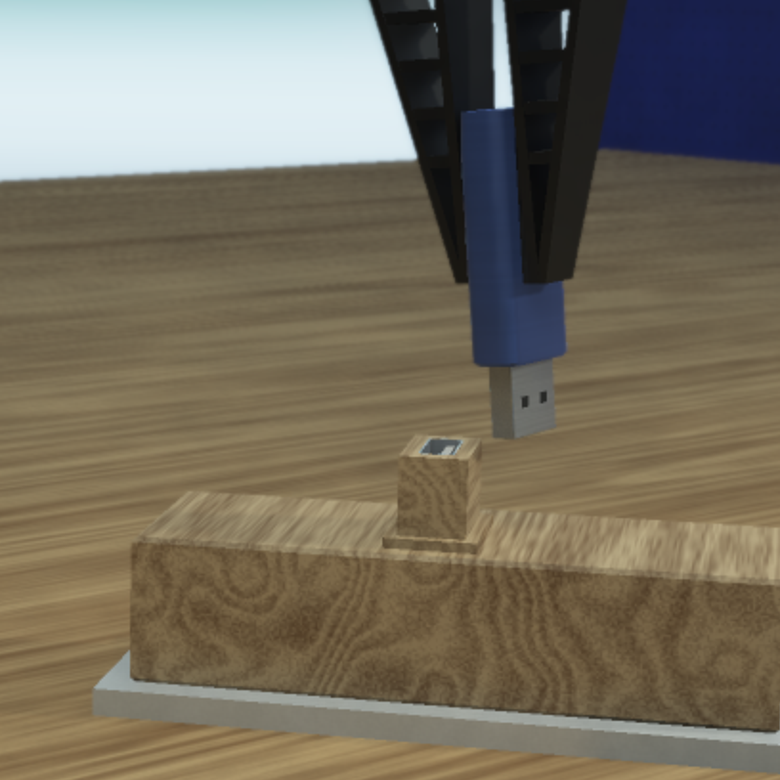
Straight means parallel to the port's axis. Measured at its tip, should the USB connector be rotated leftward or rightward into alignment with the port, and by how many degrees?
Leftward, 5°
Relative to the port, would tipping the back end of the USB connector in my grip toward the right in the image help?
Yes
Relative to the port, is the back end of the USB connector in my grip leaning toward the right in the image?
No
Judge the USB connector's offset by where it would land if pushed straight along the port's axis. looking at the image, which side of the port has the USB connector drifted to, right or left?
right
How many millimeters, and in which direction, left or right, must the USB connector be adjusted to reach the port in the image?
13 mm, left
